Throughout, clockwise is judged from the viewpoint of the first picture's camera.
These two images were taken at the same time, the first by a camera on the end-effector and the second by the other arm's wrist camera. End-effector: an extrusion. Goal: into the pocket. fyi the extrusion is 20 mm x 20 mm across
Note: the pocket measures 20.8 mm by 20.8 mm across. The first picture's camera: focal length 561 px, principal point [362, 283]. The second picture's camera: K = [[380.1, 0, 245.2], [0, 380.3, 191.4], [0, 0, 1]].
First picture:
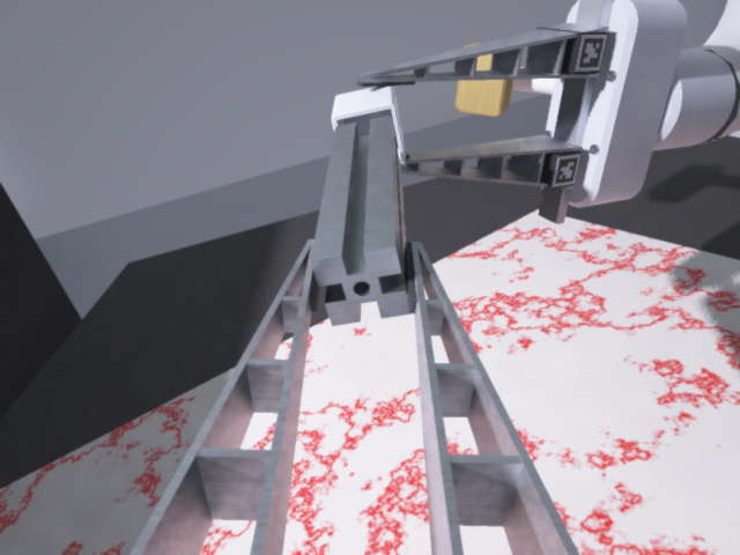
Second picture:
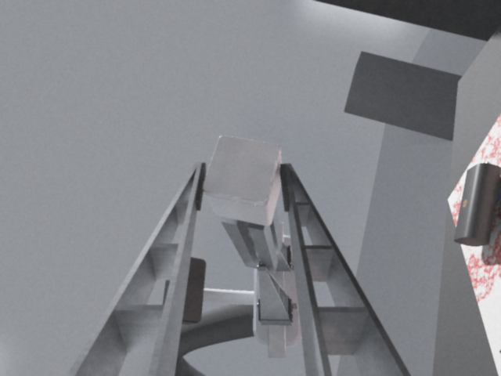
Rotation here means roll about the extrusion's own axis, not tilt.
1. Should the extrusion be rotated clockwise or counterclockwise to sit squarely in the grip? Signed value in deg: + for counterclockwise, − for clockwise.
-14

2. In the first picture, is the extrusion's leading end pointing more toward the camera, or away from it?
away

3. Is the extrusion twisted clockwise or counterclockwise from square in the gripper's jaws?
counterclockwise
